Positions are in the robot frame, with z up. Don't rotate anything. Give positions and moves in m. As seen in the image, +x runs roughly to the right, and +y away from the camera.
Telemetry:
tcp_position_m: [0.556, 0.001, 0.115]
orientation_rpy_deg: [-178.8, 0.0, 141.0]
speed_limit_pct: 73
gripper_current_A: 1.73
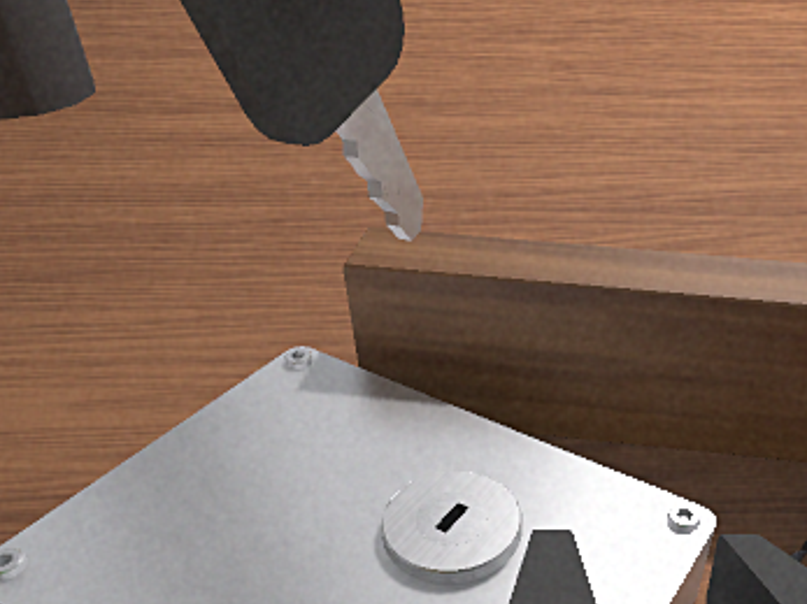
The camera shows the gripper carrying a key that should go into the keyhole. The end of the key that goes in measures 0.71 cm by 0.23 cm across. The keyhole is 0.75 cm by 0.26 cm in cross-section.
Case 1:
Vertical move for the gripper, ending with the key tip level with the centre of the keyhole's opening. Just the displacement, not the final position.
[0.000, 0.000, -0.058]
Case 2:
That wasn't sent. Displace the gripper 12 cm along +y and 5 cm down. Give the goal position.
[0.556, 0.121, 0.065]
